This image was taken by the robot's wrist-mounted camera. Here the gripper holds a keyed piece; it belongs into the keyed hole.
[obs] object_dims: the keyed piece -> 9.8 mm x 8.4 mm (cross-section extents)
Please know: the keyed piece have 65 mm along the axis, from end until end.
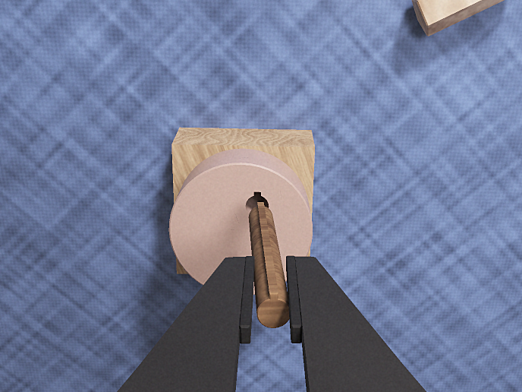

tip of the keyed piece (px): (260, 216)
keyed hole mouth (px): (257, 206)
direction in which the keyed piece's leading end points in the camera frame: [-0.08, -0.34, 0.94]
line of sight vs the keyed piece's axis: 21°
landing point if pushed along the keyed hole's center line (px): (261, 196)
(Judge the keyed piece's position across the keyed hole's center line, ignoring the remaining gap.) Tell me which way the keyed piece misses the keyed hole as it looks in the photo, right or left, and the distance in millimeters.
Right, 1.5 millimeters
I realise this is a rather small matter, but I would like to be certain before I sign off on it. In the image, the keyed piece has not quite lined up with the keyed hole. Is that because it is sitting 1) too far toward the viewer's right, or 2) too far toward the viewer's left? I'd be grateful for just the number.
1
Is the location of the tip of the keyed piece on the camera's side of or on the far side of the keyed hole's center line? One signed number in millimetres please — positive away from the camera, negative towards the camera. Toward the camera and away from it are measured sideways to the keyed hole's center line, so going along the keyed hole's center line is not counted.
-3.9
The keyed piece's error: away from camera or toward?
Toward the camera.
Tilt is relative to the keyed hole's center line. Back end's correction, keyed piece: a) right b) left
b
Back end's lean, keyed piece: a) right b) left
a
